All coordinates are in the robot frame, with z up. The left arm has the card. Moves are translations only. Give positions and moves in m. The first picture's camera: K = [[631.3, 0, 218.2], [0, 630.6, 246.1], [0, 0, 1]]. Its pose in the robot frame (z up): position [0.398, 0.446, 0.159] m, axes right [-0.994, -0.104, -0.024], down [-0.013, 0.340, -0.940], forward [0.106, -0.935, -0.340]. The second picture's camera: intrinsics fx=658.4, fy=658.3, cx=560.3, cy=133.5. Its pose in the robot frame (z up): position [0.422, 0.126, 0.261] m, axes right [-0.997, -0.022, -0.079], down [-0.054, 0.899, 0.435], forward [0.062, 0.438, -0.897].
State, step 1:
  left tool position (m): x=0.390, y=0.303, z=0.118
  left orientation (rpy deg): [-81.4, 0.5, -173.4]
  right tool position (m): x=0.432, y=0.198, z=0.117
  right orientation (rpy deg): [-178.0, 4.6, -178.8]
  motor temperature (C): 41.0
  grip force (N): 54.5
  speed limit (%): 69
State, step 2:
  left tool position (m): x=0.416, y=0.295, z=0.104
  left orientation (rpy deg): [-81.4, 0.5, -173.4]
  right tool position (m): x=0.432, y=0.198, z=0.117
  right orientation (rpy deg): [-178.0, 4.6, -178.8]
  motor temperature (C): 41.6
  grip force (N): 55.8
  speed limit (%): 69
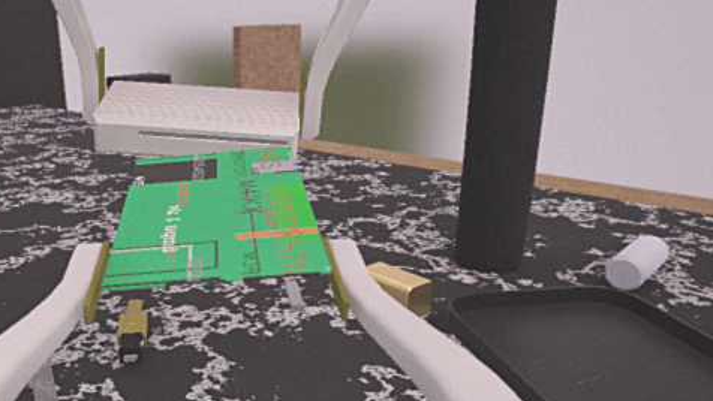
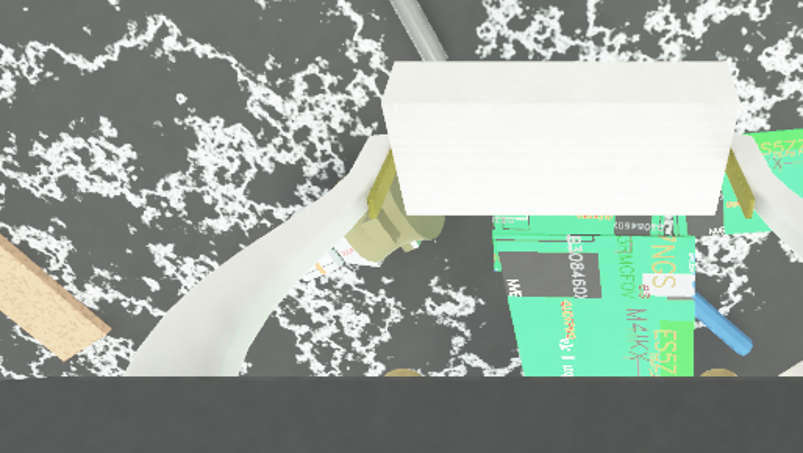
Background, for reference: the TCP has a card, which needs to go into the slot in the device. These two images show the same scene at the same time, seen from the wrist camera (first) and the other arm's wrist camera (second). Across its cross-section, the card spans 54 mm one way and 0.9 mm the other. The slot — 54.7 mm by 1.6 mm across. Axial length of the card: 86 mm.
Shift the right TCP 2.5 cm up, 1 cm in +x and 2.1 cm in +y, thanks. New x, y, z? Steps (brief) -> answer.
Now at x=0.432, y=0.198, z=0.117
Move by x=0.010, y=0.021, z=0.025
x: 0.432 + 0.010 = 0.442
y: 0.198 + 0.021 = 0.219
z: 0.117 + 0.025 = 0.142
Answer: x=0.442, y=0.219, z=0.142
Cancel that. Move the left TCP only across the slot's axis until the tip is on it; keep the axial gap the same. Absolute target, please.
x=0.418, y=0.295, z=0.104
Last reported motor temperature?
41.6 C
